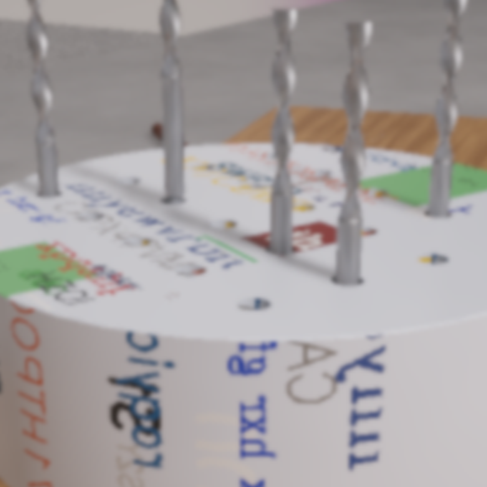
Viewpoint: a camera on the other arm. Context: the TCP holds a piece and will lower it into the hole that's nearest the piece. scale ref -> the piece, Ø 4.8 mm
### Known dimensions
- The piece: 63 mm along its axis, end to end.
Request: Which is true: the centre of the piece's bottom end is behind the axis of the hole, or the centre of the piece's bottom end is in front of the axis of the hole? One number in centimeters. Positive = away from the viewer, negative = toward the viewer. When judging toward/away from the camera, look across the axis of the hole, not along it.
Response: -0.12
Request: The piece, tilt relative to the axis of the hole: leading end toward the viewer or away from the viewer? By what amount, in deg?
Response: 2.5 deg away
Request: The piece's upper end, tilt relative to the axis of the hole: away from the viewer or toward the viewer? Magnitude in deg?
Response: 2.5 deg toward
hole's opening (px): [173, 200]
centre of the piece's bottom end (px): [175, 196]
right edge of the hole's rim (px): [186, 200]
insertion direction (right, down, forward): [0.01, 0.90, 0.44]
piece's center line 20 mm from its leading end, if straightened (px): [172, 110]
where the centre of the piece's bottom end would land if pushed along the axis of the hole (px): [175, 201]
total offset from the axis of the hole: 0.13 cm
